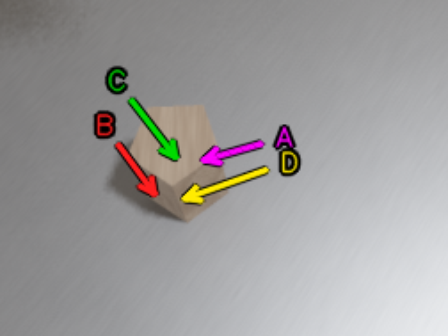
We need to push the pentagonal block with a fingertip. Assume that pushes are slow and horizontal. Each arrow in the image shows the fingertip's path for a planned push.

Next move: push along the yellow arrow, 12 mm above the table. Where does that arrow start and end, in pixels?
From (265, 170) to (185, 198)

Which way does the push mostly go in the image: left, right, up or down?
left

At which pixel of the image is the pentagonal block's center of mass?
(181, 162)

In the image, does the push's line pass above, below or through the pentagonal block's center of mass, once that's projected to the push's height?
Below it

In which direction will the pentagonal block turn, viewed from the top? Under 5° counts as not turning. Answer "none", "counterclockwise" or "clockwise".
clockwise
